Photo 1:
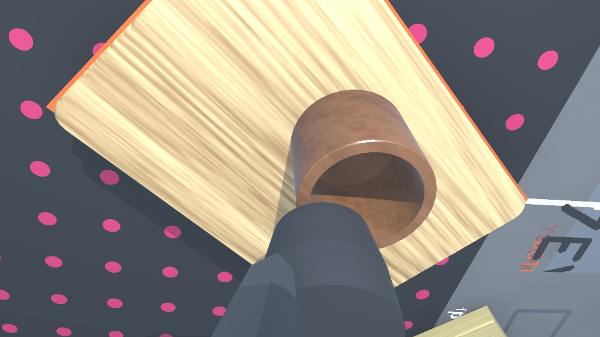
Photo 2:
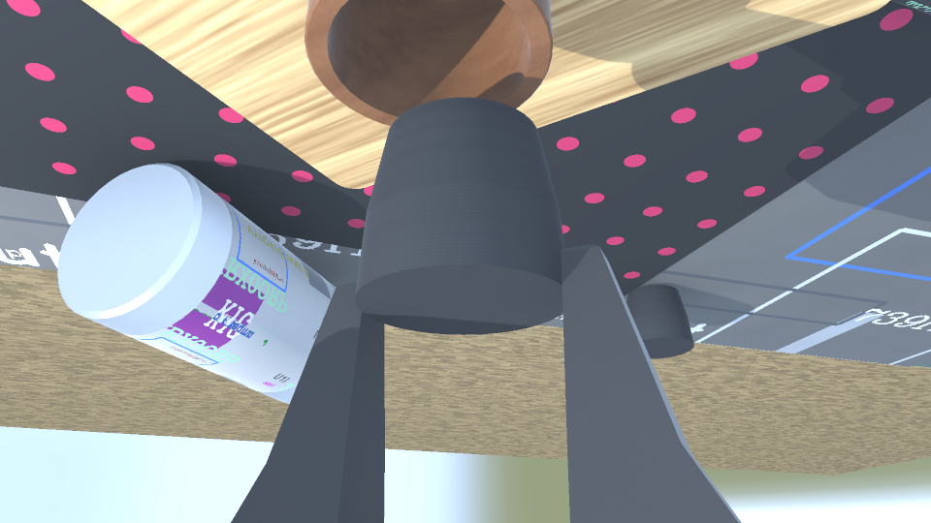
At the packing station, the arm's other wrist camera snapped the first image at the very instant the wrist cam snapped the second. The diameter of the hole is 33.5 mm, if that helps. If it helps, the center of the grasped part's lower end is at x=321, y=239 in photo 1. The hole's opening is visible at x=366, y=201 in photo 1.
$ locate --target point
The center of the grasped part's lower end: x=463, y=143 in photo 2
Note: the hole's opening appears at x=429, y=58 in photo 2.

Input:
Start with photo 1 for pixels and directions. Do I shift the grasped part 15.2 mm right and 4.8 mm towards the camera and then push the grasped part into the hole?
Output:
Not yet. Tilt the grasped part's rear end 4° right, pivoting on its leading end. Then make that move, and slide it straight in.
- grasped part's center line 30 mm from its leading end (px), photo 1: x=326, y=332
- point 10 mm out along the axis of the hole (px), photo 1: x=374, y=224
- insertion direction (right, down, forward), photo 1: [-0.07, -0.56, 0.83]
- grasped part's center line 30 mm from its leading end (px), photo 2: x=463, y=299
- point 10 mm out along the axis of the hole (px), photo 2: x=427, y=105
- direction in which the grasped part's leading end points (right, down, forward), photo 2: [0.00, -0.92, 0.38]
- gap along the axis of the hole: 6.4 mm
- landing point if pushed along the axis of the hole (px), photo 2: x=463, y=115
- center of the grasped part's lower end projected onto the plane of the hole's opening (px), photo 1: x=318, y=224
